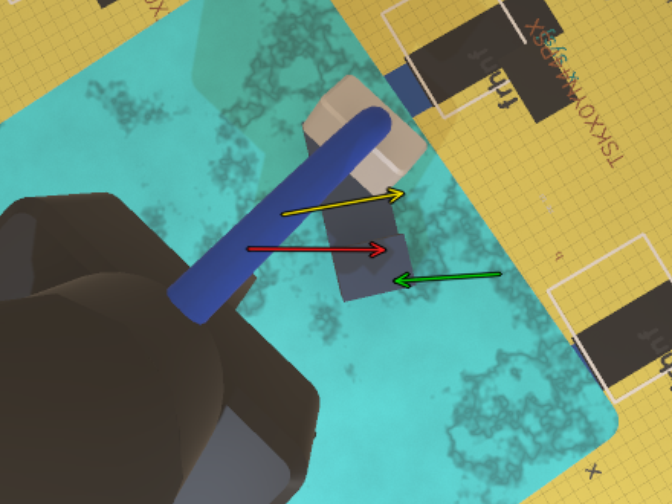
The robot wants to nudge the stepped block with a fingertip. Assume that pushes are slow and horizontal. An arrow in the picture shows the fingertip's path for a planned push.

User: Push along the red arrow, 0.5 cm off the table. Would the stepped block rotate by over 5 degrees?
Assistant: Yes.
